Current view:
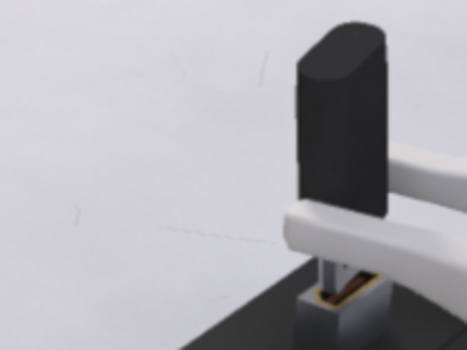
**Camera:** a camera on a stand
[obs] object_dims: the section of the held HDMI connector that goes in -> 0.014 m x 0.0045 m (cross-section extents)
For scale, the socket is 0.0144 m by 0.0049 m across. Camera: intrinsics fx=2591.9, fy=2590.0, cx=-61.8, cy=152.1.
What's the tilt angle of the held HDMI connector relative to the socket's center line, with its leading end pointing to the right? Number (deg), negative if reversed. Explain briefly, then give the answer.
Leading end at x=344, y=271
30 mm back along its center line: x=342, y=125
If it were straight, that would be at x=361, y=114
The difference has a component of 17.3 px to the left
At about 6.08 px/mm, that's 17.3 / 6.08 = 2.8 mm
Its upper end leans asin(2.8 / 30) = 5° that way, so its leading end points to the right
Final answer: +5
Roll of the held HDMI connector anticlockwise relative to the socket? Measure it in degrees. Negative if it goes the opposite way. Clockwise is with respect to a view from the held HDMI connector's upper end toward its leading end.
+3
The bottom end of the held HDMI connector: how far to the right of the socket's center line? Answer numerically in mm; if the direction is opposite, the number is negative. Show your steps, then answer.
Leading end at x=344, y=271, socket at x=345, y=286
Gap along the axis ≈ 3.9 mm
Pushed straight in, it lands at x=342, y=290
Its miss has a component of 2.6 px to the left
Scale that way ≈ 5.85 px/mm
Offset = 2.6 / 5.85 = 0.4 mm
Final answer: -0.4
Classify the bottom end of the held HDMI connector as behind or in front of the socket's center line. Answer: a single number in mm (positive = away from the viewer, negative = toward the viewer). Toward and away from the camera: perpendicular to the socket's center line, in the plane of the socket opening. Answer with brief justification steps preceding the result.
Leading end at x=344, y=271, socket at x=345, y=286
Gap along the axis ≈ 3.9 mm
Pushed straight in, it lands at x=342, y=290
Its miss has a component of 4.8 px toward the viewer
Scale that way ≈ 2.83 px/mm
Offset = 4.8 / 2.83 = 1.7 mm
Final answer: -1.7
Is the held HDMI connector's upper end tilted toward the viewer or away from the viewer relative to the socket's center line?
Toward
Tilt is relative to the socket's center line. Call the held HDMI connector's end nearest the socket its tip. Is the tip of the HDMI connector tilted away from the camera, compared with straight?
Yes
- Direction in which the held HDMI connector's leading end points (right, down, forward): [0.10, 0.83, 0.55]
